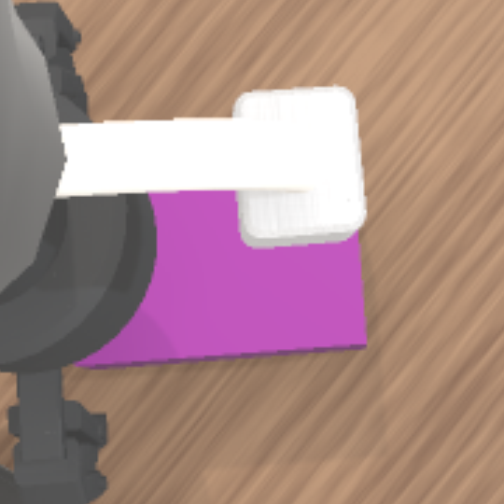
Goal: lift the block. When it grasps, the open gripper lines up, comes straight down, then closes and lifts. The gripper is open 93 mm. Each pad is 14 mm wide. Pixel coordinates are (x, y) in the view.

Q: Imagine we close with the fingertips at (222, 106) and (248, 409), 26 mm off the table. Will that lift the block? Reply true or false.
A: true
